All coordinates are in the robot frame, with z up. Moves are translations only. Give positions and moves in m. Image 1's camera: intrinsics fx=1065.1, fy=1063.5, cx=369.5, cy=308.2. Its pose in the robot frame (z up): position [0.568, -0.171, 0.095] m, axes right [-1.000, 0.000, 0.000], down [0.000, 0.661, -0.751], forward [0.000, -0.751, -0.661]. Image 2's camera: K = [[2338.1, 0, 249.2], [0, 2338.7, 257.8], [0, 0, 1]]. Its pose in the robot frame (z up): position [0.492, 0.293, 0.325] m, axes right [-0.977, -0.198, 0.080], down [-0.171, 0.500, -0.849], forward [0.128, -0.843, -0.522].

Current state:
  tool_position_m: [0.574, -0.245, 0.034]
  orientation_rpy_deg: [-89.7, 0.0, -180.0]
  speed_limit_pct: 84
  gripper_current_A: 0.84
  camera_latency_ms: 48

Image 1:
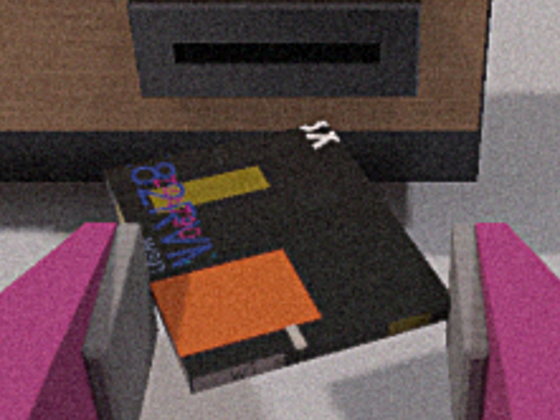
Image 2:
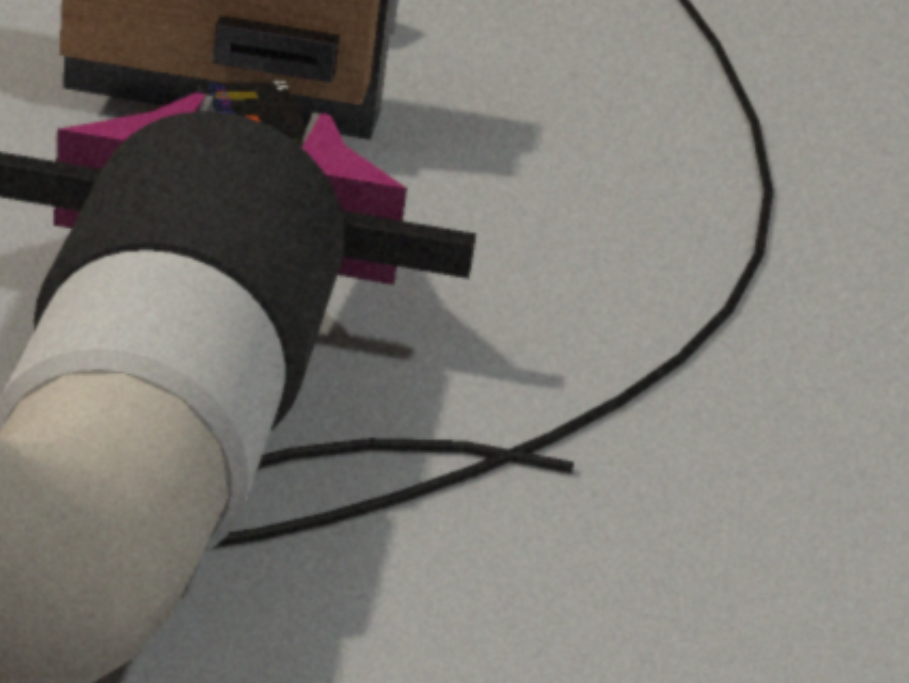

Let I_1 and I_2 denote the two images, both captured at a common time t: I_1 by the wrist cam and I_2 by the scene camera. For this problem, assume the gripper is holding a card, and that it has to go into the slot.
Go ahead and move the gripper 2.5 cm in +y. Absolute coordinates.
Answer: [0.574, -0.220, 0.034]

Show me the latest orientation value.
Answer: [-89.7, 0.0, -180.0]
